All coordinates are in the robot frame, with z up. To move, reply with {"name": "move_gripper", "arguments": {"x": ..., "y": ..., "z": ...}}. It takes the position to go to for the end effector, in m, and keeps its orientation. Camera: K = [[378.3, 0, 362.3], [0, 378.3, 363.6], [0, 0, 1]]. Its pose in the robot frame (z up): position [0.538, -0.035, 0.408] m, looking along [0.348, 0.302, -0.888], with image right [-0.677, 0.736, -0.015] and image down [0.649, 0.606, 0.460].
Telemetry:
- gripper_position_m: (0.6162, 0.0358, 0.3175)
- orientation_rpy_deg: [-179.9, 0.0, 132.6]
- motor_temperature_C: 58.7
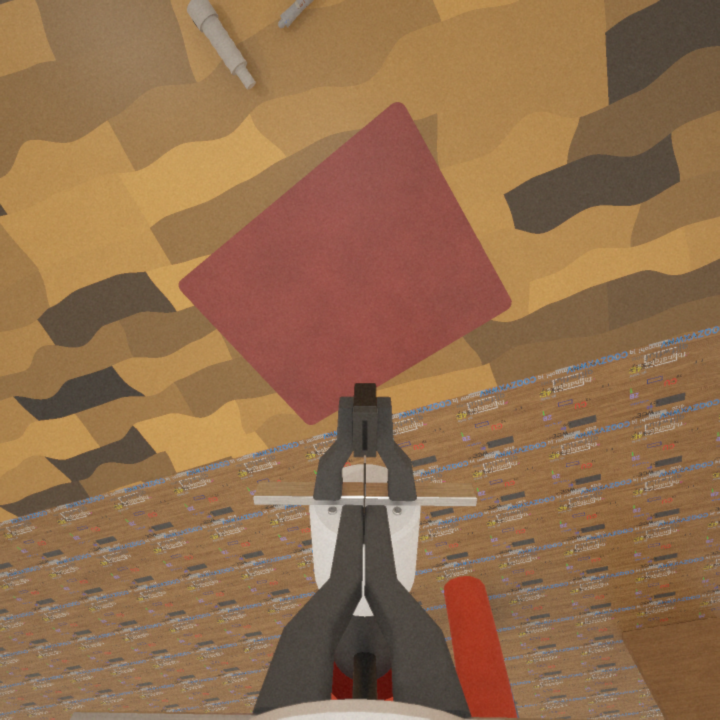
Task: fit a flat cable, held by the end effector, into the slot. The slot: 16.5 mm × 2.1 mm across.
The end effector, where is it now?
(0.6162, 0.0358, 0.3175)
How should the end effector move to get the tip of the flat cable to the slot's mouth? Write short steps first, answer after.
Now at (0.6162, 0.0358, 0.3175)
Move by (0.0001, -0.0001, -0.0214)
x: 0.6162 + 0.0001 = 0.6163
y: 0.0358 - 0.0001 = 0.0357
z: 0.3175 - 0.0214 = 0.2961
Final answer: {"name": "move_gripper", "arguments": {"x": 0.6163, "y": 0.0357, "z": 0.2961}}
